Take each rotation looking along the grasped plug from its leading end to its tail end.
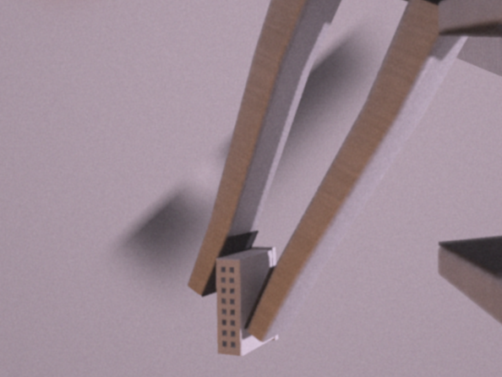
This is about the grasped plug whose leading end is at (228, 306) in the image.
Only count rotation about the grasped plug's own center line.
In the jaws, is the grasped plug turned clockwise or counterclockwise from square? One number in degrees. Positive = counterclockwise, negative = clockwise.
29
